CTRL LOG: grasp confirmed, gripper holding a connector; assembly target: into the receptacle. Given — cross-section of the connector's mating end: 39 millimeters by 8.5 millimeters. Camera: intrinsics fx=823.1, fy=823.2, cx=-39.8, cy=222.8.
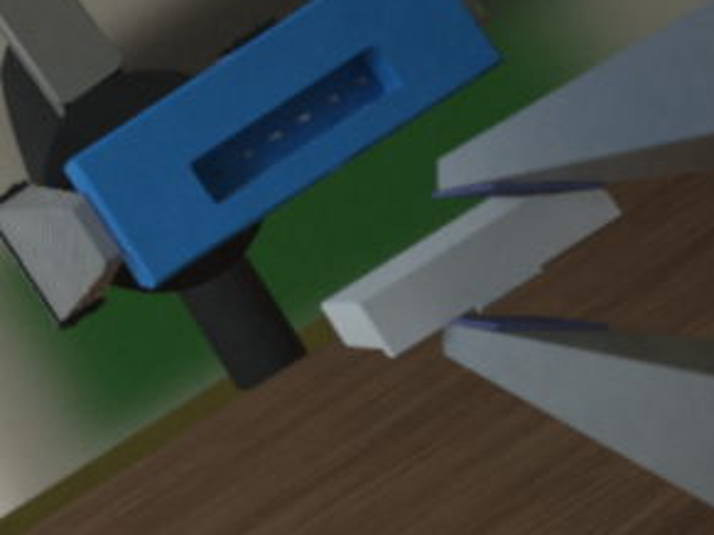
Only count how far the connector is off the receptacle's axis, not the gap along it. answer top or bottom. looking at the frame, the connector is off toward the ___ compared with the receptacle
bottom
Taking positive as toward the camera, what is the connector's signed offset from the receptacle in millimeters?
-14.7 mm
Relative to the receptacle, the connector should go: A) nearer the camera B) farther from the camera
A
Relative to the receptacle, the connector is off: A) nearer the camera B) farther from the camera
B
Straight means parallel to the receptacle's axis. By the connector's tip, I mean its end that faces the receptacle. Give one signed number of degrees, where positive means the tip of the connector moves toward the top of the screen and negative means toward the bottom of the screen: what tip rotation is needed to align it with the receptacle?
3
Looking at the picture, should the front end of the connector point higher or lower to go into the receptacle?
higher
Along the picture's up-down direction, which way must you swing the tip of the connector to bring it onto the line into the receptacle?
Upward
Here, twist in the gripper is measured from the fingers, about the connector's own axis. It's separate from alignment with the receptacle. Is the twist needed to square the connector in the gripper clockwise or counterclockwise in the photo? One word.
clockwise
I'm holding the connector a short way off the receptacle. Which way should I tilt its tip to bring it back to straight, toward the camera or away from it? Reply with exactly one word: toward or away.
away
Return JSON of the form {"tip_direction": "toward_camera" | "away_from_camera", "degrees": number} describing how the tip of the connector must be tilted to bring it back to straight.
{"tip_direction": "away_from_camera", "degrees": 3}
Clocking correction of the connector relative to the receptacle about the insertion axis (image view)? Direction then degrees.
CCW 2 deg
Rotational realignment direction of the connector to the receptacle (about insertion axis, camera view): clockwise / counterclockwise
counterclockwise
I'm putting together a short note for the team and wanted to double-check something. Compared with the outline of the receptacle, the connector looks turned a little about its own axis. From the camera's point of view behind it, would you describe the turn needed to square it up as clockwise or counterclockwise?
Counterclockwise
